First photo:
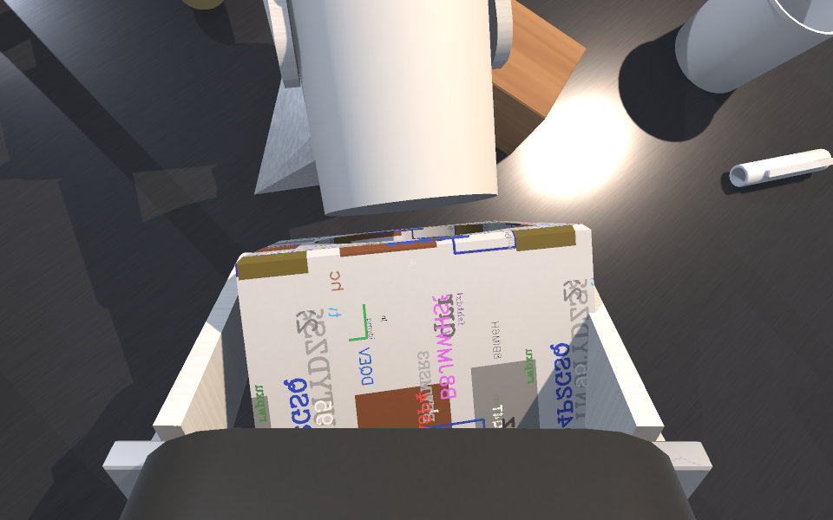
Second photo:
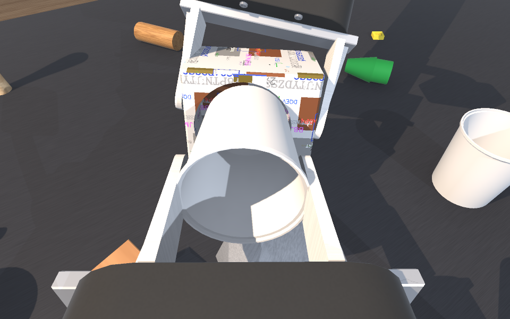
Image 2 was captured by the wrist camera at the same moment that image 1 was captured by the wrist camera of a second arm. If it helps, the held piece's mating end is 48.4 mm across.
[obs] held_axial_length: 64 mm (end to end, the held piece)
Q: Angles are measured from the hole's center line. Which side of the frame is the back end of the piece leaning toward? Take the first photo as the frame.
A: Left
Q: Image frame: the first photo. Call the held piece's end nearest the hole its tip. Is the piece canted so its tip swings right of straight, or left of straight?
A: Right
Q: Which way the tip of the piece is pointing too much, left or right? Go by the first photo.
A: It points too much to the right.
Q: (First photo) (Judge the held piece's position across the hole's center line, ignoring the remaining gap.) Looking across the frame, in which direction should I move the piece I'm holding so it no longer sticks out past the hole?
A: To the right.
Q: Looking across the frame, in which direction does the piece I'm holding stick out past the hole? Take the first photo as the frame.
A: To the left.
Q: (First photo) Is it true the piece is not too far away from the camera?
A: Yes
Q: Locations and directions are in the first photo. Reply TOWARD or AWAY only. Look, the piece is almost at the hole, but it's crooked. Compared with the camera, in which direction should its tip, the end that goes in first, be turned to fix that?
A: AWAY
